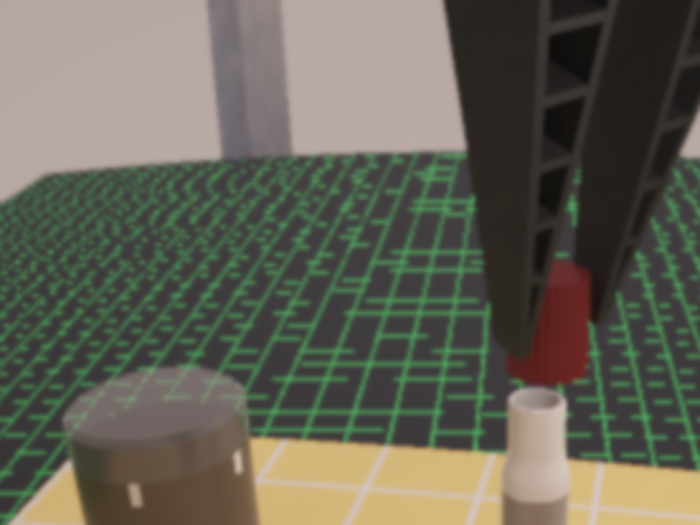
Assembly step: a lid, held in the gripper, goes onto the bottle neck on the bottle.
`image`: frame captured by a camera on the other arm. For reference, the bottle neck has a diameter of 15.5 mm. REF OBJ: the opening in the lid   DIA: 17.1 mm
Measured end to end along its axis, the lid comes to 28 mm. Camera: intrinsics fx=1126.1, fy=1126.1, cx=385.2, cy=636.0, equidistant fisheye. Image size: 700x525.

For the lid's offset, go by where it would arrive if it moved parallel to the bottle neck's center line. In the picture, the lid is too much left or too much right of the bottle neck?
Too much right
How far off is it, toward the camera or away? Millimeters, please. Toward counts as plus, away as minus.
-4.0 mm
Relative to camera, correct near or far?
Near
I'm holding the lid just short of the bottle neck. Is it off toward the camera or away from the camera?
It's off away from the camera.
